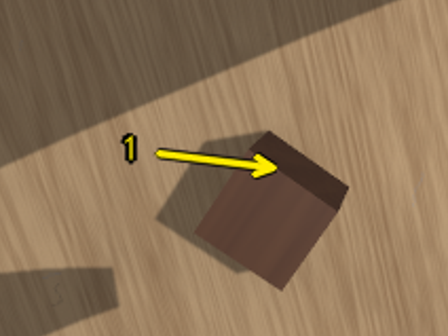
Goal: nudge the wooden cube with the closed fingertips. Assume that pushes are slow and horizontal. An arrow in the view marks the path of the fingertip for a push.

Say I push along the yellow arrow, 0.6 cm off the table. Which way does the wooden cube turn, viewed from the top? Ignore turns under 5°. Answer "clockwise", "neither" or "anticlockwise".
clockwise
